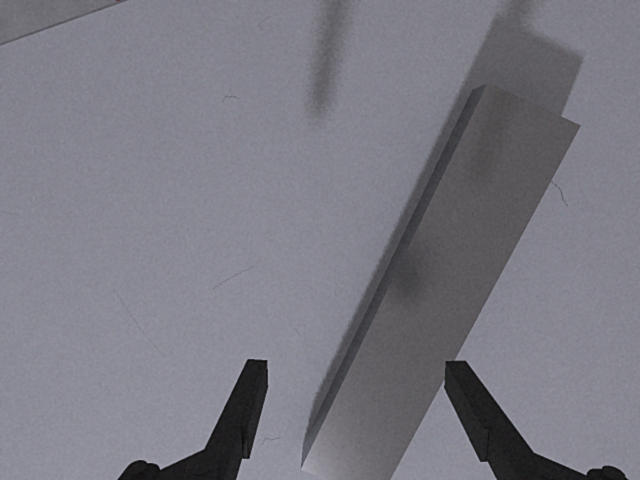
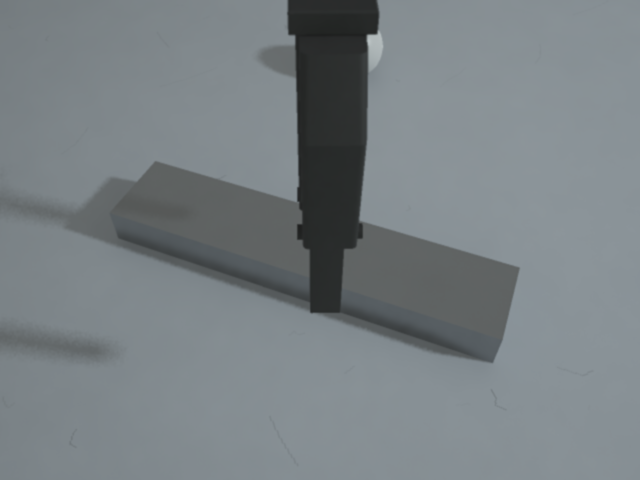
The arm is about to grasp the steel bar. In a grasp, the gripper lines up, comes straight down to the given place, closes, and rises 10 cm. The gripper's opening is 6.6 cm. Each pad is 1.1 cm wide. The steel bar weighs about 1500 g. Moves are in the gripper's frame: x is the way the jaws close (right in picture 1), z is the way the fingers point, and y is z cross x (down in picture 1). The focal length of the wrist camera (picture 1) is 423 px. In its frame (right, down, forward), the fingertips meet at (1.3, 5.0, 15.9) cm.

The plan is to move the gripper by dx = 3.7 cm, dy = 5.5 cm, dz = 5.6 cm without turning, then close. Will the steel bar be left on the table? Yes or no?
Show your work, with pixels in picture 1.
Open fingertips: (355, 415) and (481, 416)
Their height above the table: 1.0 cm
Way in: a finger hits the steel bar at (354, 436).
Answer: Yes

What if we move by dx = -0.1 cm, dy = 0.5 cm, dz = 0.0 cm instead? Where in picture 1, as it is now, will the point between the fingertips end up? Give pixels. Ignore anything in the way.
(354, 386)
